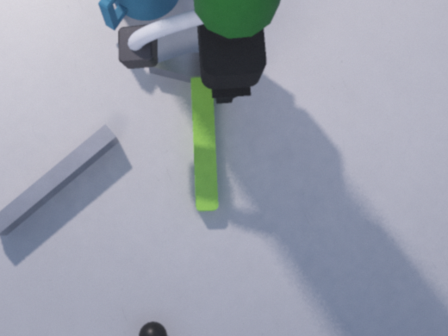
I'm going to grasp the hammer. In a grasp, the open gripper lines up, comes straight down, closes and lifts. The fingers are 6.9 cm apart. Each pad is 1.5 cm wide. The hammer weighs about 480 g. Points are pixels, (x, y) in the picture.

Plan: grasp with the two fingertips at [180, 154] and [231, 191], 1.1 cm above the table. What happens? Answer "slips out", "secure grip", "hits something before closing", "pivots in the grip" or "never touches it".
pivots in the grip
